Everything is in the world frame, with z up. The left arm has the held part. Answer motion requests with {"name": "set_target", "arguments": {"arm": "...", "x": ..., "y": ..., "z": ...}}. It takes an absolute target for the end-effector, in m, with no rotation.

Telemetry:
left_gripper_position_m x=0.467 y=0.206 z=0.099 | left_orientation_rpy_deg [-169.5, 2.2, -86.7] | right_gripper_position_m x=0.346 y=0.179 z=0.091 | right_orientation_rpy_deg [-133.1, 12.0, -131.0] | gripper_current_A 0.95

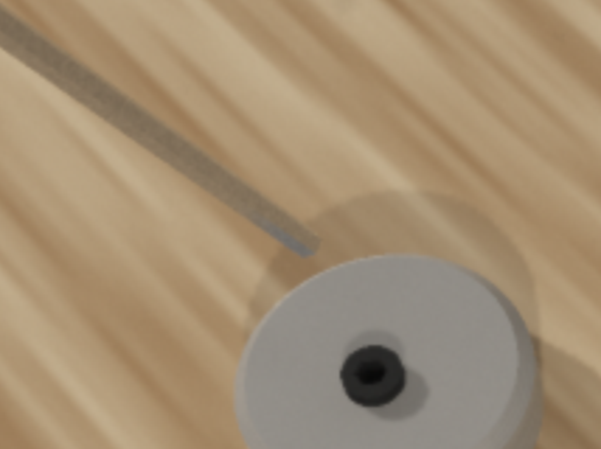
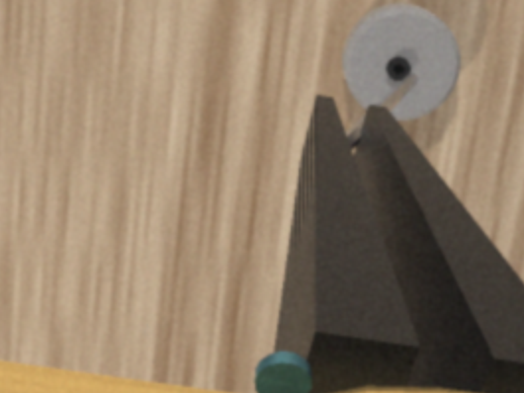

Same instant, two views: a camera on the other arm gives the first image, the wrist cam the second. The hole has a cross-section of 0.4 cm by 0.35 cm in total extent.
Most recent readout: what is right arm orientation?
[-133.1, 12.0, -131.0]
